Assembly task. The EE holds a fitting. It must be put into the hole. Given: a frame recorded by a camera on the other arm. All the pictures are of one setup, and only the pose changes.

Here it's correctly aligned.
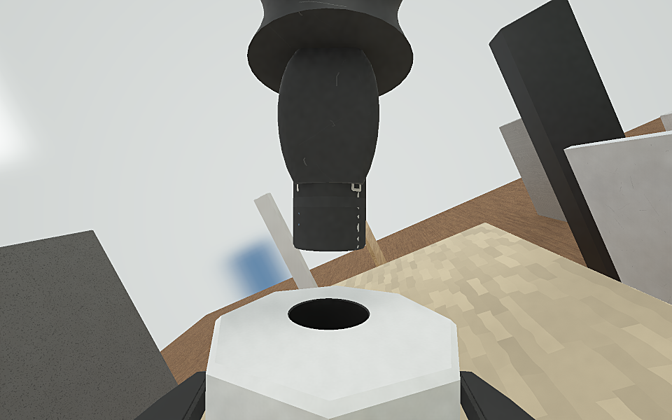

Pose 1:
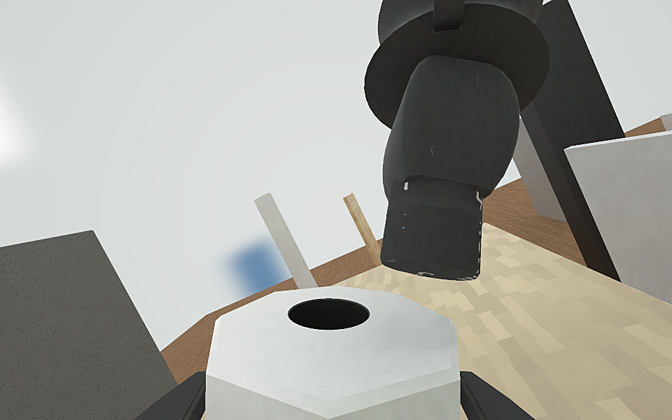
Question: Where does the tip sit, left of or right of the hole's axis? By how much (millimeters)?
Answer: Right, 25.9 mm
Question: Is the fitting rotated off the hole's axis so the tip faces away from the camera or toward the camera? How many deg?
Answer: Toward, 19.4°
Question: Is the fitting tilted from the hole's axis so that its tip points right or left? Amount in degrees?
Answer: Left, 9.0°
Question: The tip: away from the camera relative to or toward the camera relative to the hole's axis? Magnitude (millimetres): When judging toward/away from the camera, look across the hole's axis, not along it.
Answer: Toward, 14.6 mm
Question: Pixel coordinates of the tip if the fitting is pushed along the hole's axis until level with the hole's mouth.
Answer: [425, 341]
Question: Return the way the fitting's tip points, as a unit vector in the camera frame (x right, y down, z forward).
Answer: [-0.21, 0.93, -0.30]

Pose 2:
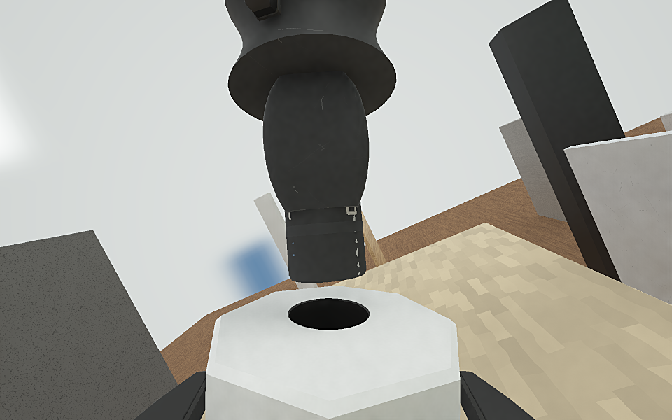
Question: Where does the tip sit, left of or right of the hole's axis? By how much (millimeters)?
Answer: Left, 0.3 mm
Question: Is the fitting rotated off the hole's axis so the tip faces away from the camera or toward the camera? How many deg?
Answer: Toward, 4.4°
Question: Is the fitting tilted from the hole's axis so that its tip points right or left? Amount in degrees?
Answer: Right, 4.9°
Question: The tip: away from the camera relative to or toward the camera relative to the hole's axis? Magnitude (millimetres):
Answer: Toward, 5.1 mm
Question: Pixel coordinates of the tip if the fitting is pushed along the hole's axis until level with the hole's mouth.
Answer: [327, 318]
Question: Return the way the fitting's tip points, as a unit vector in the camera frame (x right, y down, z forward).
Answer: [0.08, 0.99, -0.08]

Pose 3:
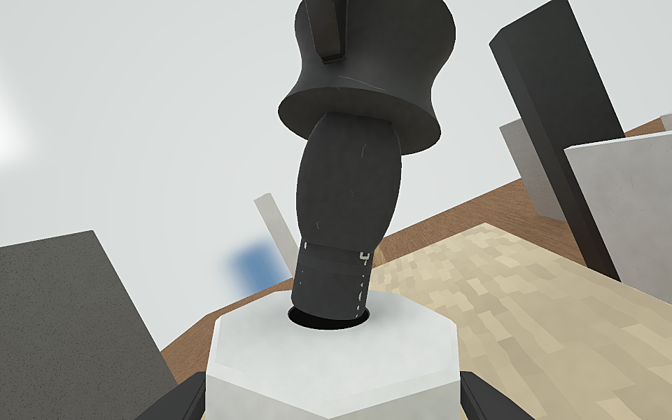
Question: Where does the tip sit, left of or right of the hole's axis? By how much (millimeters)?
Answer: Left, 0.5 mm
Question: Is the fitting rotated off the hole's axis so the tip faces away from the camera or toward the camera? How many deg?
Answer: Toward, 2.7°
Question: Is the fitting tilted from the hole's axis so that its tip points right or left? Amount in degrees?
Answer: Left, 9.4°
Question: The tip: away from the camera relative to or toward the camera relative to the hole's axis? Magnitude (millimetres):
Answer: Toward, 2.1 mm
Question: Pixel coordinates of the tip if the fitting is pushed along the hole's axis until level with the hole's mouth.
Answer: [327, 314]
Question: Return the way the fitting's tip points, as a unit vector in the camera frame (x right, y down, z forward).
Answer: [-0.17, 0.98, -0.05]

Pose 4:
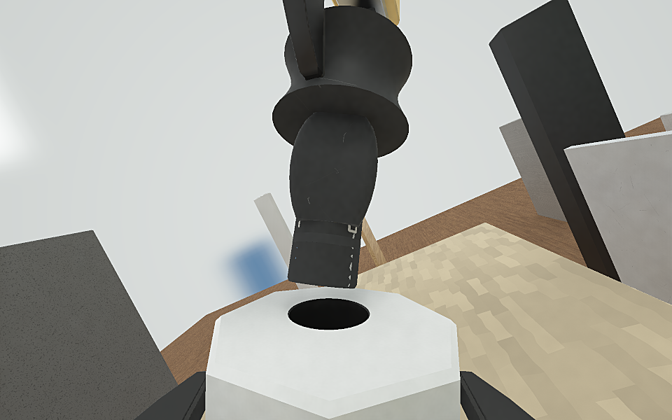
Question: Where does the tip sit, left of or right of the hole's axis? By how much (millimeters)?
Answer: Left, 2.3 mm
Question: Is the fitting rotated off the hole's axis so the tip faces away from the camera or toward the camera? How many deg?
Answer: Toward, 12.6°
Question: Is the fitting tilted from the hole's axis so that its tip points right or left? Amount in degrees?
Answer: Left, 6.3°
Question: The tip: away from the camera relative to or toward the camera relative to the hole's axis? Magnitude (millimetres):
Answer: Away, 3.0 mm
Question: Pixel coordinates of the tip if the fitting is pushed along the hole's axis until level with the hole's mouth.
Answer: [321, 308]
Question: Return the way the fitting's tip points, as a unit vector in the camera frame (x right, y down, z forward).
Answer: [-0.11, 0.97, -0.22]

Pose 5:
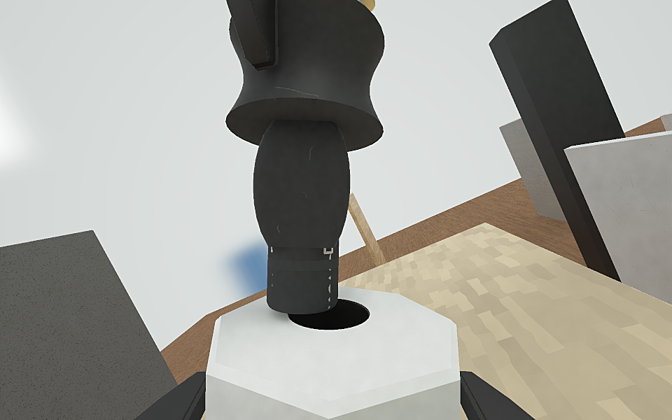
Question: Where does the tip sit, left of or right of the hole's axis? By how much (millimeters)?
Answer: Left, 8.3 mm
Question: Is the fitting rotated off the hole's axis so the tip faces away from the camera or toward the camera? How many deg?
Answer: Toward, 2.0°
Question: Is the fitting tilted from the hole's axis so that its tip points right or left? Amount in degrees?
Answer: Left, 1.0°
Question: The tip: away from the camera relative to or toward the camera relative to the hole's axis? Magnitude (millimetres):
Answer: Away, 2.9 mm
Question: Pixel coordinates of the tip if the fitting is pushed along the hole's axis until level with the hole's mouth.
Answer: [302, 308]
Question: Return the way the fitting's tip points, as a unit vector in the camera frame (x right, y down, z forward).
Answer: [-0.02, 1.00, -0.04]

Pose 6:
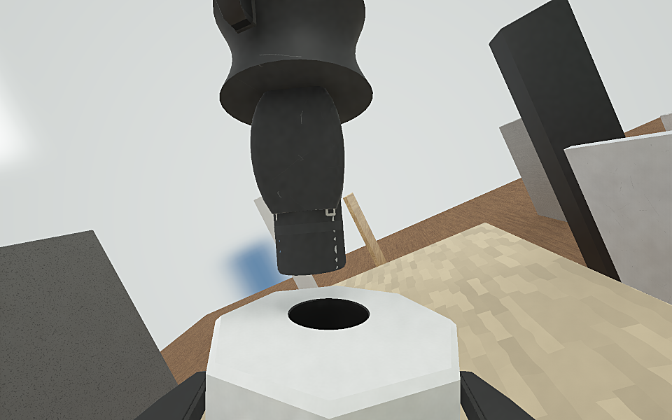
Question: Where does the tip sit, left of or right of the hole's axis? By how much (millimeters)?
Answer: Left, 5.3 mm
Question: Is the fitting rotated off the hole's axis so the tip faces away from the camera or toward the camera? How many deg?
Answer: Toward, 1.9°
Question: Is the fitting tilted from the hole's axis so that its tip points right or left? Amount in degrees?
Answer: Right, 5.2°
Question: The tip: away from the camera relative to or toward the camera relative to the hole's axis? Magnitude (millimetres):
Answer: Away, 5.2 mm
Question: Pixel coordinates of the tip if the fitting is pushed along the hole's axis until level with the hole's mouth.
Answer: [312, 305]
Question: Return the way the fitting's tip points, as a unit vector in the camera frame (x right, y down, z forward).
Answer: [0.08, 1.00, -0.03]

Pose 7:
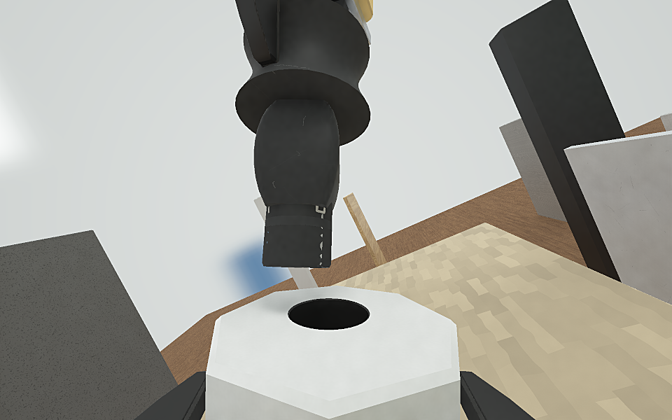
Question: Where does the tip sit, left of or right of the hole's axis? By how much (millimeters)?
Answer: Left, 10.3 mm
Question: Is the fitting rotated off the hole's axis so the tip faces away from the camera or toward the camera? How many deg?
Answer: Toward, 12.9°
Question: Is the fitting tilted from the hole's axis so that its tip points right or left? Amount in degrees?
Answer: Left, 1.8°
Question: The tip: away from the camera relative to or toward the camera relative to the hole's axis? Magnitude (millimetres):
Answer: Away, 5.5 mm
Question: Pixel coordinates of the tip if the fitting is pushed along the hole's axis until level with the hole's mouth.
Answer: [296, 306]
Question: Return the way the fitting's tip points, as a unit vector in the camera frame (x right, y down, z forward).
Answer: [-0.02, 0.97, -0.23]
